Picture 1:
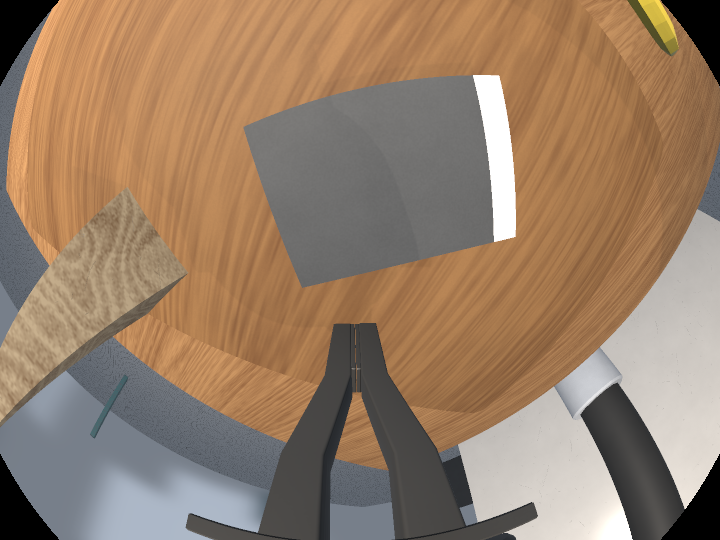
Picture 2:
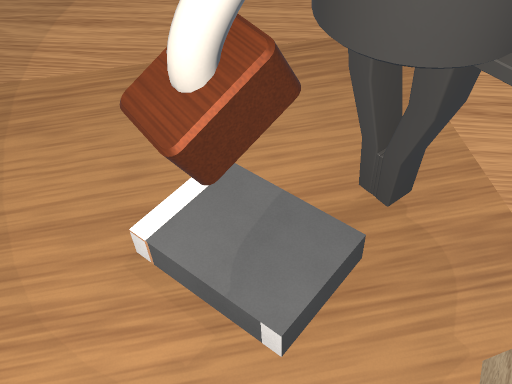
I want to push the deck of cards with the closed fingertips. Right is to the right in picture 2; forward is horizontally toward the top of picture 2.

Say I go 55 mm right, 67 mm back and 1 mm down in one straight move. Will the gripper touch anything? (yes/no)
no
